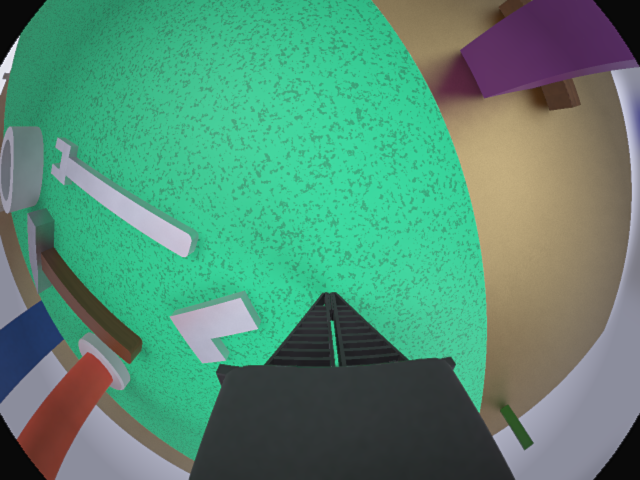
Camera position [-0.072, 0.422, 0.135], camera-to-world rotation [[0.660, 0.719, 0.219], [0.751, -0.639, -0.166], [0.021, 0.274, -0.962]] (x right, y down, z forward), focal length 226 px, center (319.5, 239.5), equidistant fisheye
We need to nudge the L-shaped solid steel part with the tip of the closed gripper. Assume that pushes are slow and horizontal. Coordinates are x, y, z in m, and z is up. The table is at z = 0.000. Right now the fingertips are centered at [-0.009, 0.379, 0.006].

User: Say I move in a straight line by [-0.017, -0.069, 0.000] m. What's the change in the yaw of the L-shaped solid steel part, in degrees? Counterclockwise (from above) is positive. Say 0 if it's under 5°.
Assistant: -10

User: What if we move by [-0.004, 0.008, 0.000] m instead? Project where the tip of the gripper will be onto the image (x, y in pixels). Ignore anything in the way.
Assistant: [334, 286]

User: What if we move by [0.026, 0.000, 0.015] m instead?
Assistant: [356, 333]

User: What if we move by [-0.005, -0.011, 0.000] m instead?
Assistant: [312, 302]

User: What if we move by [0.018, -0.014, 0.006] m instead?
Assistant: [331, 330]

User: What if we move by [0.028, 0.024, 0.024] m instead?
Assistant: [392, 321]
